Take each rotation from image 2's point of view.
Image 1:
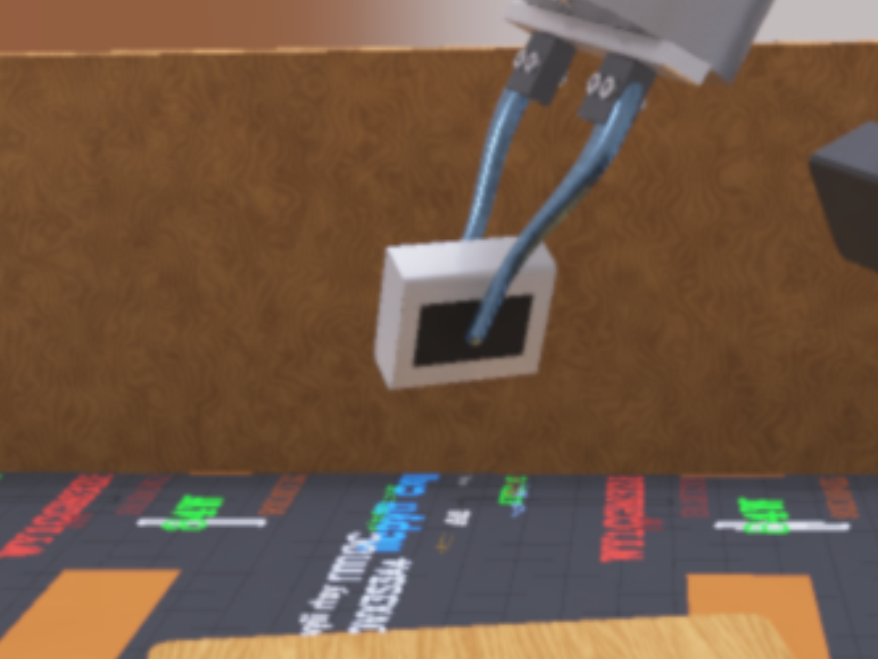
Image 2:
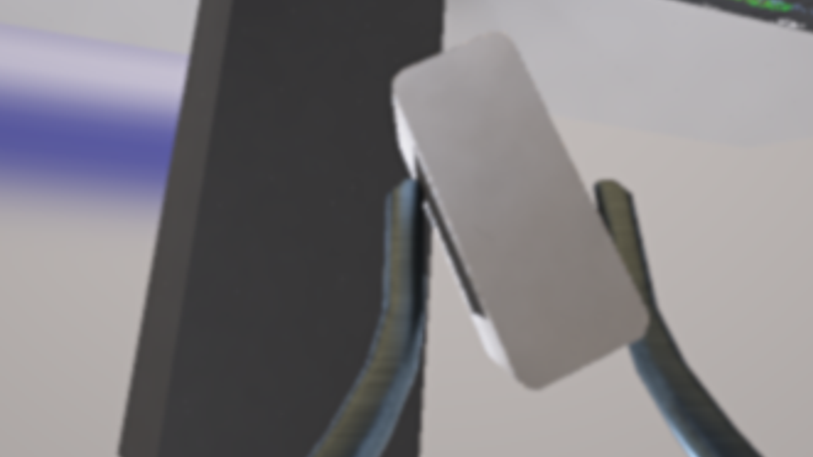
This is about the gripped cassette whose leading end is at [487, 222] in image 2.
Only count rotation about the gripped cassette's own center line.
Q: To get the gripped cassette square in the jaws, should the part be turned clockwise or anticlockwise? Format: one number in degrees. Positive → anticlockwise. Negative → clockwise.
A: -24
